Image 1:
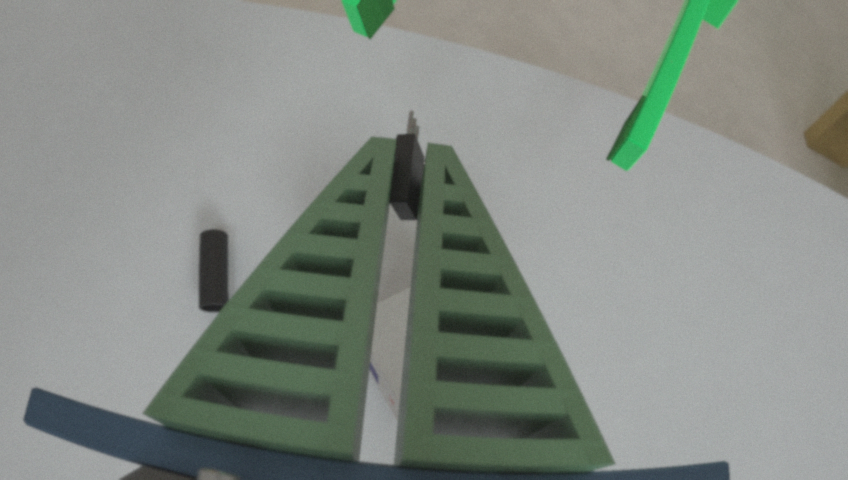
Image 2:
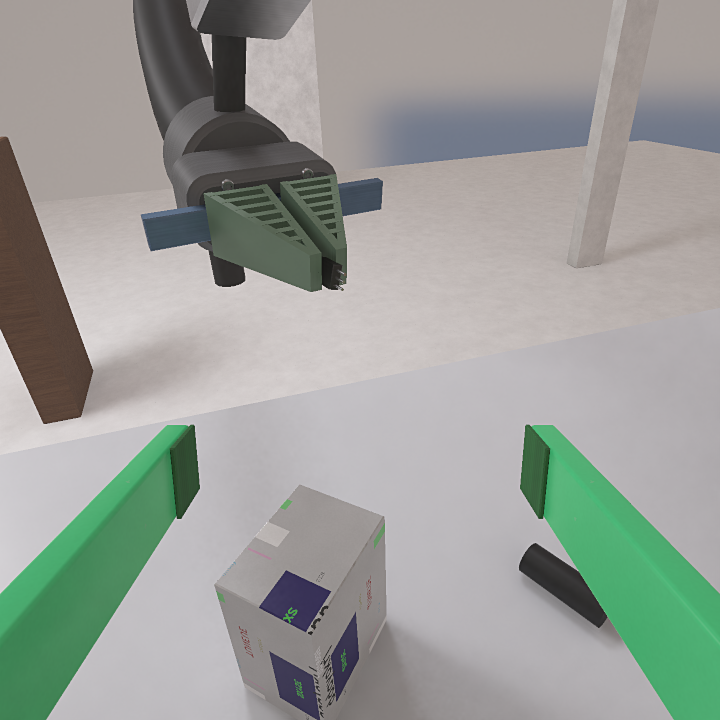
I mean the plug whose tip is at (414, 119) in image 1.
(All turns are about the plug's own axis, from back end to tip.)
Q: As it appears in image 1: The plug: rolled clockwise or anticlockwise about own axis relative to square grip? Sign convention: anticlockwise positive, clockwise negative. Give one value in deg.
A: 17

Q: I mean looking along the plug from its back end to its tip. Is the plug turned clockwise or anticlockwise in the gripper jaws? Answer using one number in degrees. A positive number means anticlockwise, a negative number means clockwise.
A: 17

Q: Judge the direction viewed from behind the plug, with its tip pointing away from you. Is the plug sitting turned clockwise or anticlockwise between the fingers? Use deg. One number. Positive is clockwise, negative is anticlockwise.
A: -17
